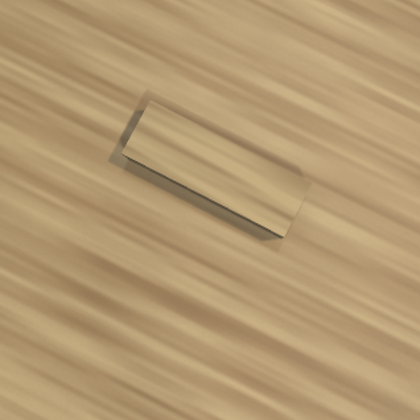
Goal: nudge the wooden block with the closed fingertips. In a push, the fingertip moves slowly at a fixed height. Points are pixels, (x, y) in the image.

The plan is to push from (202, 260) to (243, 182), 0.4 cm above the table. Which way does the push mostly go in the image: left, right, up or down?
up

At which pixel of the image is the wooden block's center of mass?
(217, 170)

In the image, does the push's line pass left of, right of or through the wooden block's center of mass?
Right of it

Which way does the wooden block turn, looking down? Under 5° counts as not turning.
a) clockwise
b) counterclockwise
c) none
b
